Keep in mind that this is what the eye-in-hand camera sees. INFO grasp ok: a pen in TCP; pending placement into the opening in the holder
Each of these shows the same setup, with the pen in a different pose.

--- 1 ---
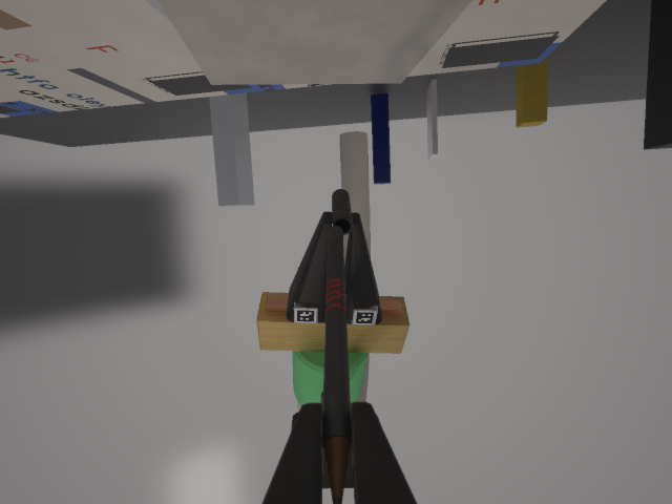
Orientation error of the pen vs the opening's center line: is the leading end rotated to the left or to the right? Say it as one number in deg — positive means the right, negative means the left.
+1

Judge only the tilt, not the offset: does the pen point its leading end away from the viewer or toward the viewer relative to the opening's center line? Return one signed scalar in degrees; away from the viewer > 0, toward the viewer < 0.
+1
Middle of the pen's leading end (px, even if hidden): [335, 231]

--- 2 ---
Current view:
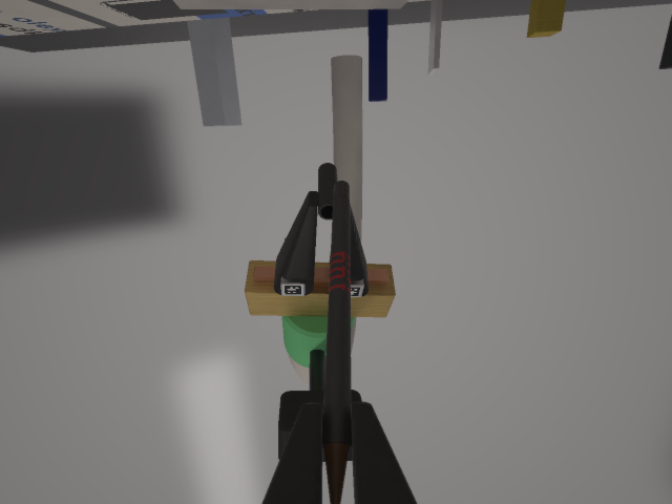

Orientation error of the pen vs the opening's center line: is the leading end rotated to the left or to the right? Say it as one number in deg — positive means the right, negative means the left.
+3

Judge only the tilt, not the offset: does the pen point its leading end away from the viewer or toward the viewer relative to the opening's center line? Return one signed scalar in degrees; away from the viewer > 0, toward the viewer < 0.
0
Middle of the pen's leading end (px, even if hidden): [341, 186]
